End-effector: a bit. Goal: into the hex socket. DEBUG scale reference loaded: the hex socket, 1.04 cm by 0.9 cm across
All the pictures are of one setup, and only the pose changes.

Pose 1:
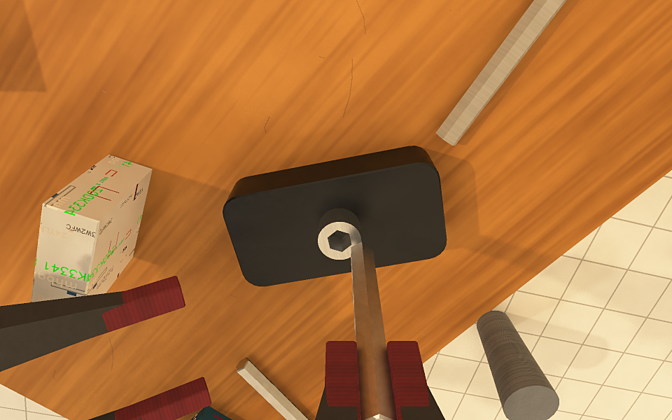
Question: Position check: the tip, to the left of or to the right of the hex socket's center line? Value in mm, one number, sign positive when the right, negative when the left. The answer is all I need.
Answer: 8.5

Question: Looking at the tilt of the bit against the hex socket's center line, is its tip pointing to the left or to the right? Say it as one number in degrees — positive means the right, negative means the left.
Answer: 0

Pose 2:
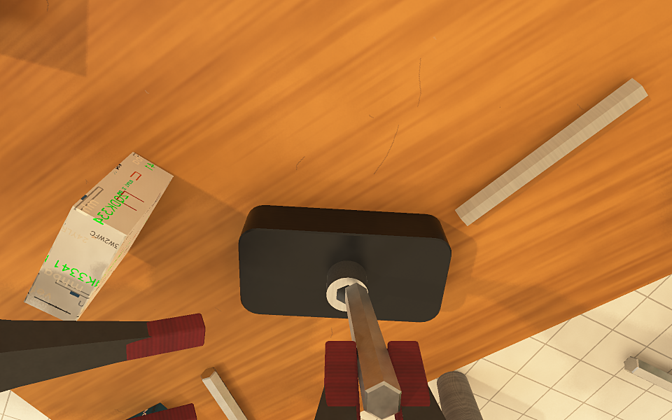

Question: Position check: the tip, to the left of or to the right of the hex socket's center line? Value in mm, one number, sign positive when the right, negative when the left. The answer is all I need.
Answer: 3.4

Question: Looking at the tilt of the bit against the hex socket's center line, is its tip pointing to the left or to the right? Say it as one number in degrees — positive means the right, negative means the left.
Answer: -3

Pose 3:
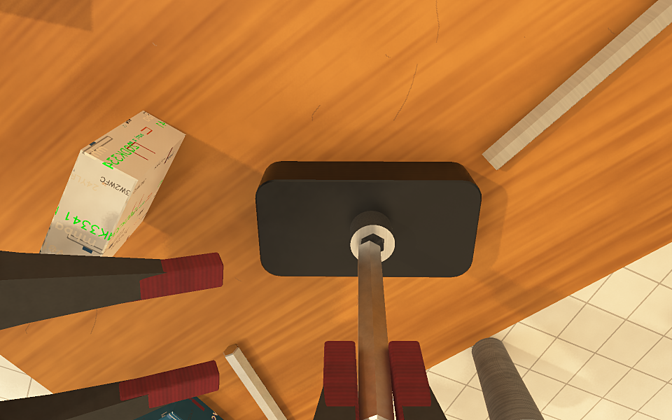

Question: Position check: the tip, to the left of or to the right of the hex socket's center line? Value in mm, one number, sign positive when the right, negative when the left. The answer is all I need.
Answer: -1.6

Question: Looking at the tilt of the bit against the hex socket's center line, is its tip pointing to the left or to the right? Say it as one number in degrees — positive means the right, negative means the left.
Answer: 2

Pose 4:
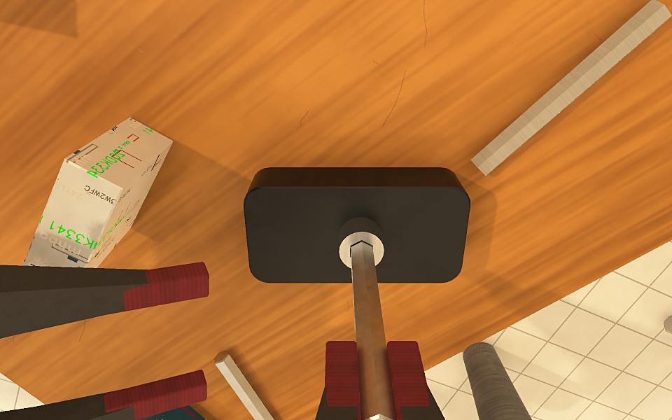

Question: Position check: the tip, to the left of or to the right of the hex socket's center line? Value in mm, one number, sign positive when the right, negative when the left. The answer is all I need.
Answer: 0.0

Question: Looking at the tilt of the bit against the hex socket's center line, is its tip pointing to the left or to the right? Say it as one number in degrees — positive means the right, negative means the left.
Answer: 0

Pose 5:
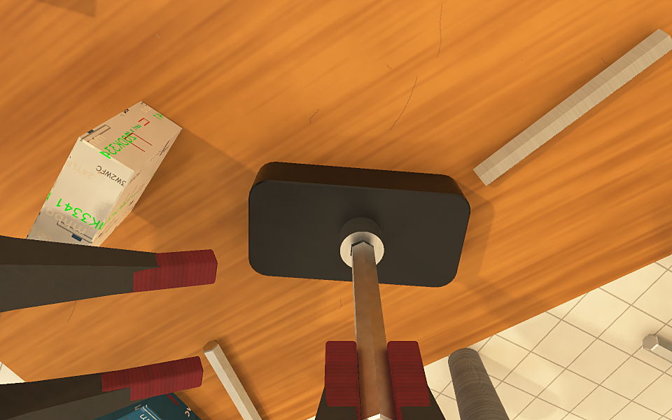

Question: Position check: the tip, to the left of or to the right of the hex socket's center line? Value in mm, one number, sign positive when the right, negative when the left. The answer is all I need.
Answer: 0.2

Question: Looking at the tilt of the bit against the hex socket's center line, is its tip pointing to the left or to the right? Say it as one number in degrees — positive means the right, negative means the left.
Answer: 0

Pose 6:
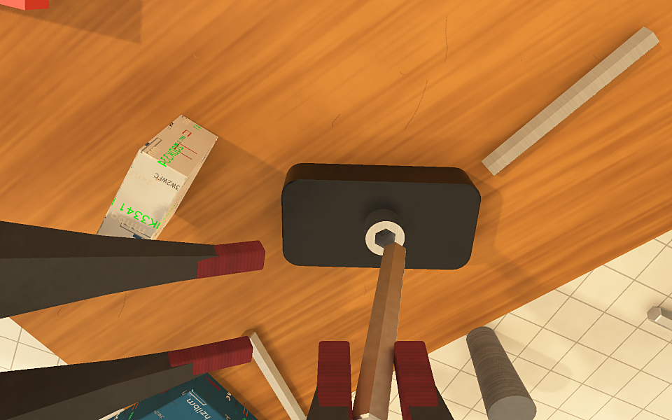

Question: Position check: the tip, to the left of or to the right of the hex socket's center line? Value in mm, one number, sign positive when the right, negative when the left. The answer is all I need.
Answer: 2.9

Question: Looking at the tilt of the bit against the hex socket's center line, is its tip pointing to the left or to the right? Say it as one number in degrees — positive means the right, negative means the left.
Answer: 11

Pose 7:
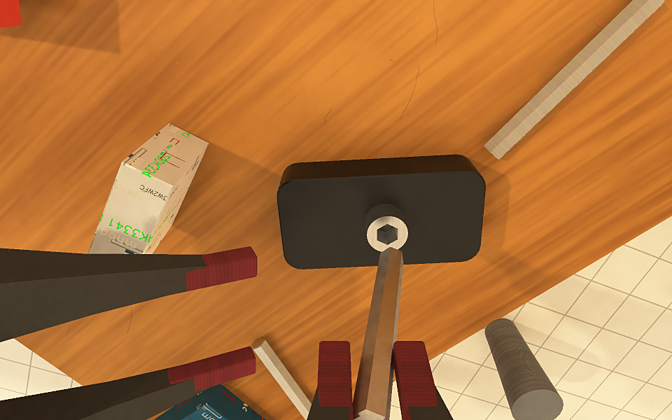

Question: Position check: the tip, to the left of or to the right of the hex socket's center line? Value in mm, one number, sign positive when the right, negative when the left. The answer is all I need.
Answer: 0.0

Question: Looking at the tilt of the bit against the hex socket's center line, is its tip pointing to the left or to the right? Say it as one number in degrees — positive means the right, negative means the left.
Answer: 9

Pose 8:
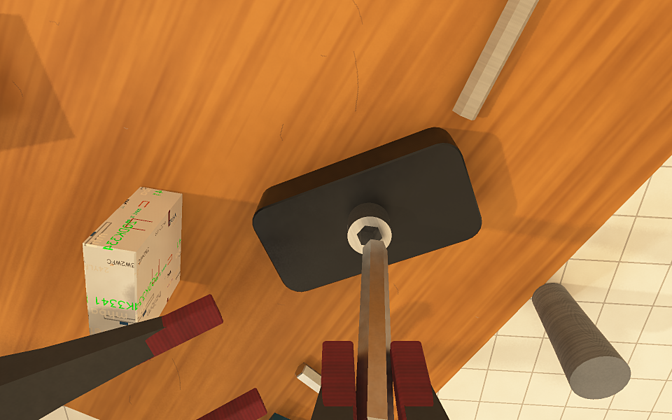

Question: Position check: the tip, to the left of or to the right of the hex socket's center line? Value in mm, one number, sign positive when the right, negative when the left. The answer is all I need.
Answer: 1.9

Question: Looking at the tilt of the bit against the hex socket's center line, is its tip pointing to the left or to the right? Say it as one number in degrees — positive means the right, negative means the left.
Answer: 3
